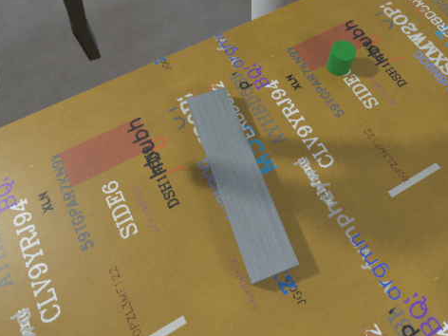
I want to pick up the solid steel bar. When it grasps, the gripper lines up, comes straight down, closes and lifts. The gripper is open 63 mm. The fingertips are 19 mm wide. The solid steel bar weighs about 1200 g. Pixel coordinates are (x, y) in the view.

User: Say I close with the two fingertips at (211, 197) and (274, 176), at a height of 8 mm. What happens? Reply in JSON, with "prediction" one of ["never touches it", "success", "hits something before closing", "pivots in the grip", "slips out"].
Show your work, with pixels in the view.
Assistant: Way in: clear.
The fingers overlap it by 11 mm from their tips.
Width at the pads: 42 mm
Once gripped, the pads press on it head-on.
Weight: about 1200 g
Center of mass: (237, 176), 11 mm horizontally from the middle of where it's gripped
The pads can hold that.
Answer: {"prediction": "success"}
